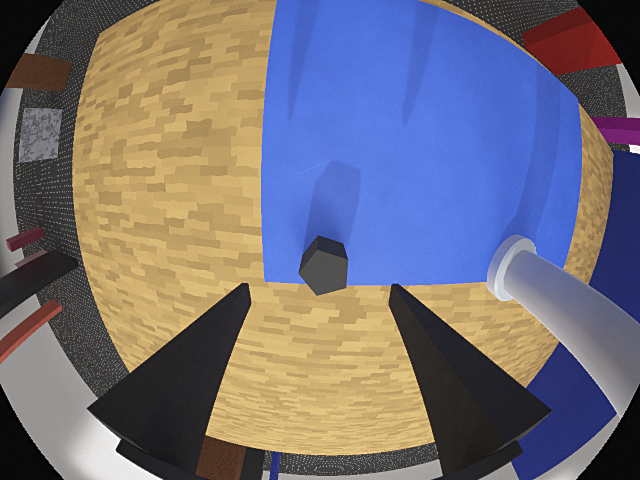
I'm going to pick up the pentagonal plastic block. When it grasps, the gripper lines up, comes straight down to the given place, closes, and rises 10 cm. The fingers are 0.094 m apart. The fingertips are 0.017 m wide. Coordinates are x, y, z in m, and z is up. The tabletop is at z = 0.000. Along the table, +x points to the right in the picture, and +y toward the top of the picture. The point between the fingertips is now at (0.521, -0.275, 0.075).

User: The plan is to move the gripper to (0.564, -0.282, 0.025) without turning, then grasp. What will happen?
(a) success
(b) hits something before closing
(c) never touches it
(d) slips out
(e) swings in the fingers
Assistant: b

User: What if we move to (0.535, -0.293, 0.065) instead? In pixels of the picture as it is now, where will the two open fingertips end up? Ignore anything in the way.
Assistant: (275, 307) and (400, 306)

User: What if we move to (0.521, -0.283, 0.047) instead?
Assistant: (261, 283) and (378, 283)

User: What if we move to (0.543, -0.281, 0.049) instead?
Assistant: (287, 283) and (404, 282)

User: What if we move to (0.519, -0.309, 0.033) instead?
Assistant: (266, 300) and (369, 301)

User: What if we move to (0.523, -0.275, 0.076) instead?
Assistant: (251, 294) and (392, 294)

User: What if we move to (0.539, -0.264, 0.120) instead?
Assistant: (255, 325) and (447, 318)

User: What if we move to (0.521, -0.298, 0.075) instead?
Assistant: (254, 319) and (385, 320)

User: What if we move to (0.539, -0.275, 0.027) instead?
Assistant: (286, 264) and (393, 264)
